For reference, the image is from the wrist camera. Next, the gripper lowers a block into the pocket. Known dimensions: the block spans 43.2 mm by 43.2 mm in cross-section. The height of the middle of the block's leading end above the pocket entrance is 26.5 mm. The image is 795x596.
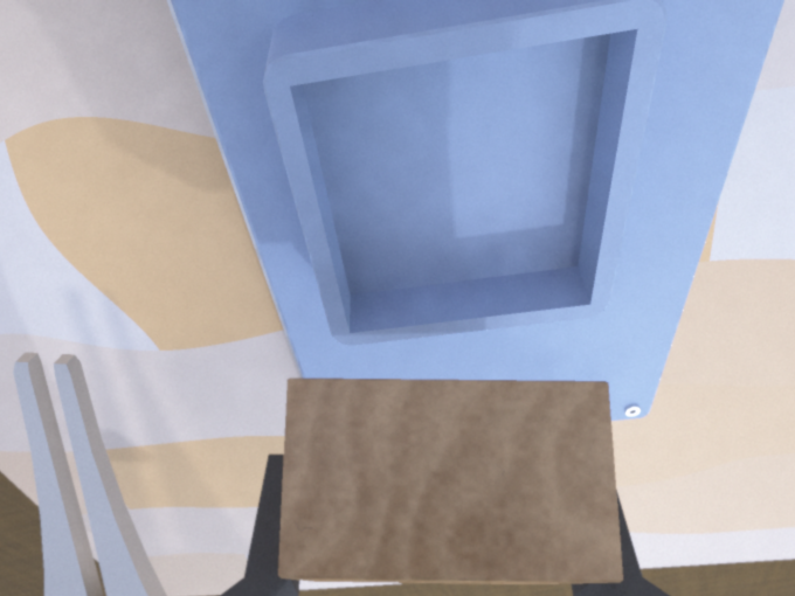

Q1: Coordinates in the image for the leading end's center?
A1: (433, 420)

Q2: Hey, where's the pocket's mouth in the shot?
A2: (463, 212)

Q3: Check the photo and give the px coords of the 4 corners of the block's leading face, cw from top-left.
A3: (287, 376), (608, 380), (531, 450), (317, 447)

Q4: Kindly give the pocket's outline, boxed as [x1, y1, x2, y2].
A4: [289, 28, 637, 333]

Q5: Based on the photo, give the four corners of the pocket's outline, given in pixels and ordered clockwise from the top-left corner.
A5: (289, 86), (637, 28), (590, 304), (349, 333)

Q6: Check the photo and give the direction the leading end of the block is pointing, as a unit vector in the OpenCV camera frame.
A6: [0.01, -0.98, 0.22]

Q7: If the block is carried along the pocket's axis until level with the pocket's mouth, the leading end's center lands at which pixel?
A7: (424, 315)

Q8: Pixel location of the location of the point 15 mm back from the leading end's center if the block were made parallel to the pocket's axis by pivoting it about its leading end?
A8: (440, 496)

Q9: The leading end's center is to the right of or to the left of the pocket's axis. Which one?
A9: left

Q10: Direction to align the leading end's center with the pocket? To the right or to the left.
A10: right

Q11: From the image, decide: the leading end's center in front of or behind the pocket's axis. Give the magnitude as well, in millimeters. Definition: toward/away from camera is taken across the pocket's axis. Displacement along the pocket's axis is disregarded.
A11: 20.7 mm behind

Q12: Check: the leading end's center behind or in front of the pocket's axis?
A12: behind

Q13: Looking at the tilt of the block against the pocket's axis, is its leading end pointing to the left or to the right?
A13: right

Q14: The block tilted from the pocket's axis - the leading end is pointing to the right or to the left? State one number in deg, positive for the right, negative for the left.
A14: +6

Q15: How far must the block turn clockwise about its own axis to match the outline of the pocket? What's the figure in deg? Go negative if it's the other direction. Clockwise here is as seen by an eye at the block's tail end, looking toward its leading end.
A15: -8

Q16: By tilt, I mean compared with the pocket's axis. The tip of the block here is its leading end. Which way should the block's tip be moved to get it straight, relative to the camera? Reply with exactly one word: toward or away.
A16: away

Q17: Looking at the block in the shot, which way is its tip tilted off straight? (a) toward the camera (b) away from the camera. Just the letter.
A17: a

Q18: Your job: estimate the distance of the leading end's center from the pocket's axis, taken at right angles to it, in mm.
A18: 22.6
